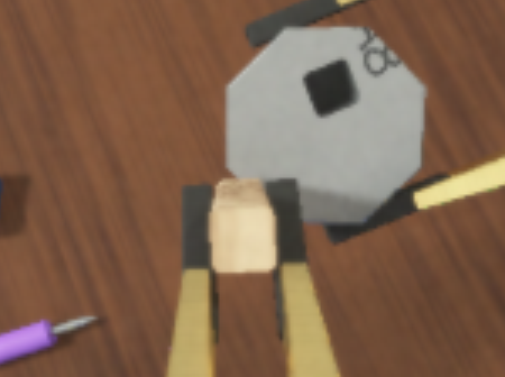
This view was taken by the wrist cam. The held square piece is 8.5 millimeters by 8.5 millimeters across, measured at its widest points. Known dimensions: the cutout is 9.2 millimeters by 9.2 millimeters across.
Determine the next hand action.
Tilt the held square piece's back end 2.7° to the left and 2.3° toward the bottom of the picture, pivoting on its leading end. Roll it 18.7° anticlockwise, as seen from its back end. Shift the held square piece 17 mm to the right and 22 mm toward the top of the picture. Then guide it straight in.

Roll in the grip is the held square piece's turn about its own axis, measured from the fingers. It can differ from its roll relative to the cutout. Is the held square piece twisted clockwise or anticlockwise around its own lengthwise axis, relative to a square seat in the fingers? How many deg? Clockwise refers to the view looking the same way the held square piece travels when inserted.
0.0°

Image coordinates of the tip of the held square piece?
(240, 200)

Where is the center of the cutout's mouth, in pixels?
(331, 88)

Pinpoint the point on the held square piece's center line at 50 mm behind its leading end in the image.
(242, 233)

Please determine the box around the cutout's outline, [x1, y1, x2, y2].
[300, 56, 363, 119]

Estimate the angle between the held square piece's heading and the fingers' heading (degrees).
37.0°

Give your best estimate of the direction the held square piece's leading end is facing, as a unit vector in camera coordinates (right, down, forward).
[0.06, -0.13, 0.99]

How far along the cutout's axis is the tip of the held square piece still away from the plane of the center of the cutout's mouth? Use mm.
Can't tell exactly when looking along the axis: roughly 0 to 11 mm. A side view would settle it.

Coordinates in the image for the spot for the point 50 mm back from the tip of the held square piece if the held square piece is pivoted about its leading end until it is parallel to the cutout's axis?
(226, 246)

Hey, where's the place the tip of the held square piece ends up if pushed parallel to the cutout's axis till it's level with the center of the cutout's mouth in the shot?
(240, 200)
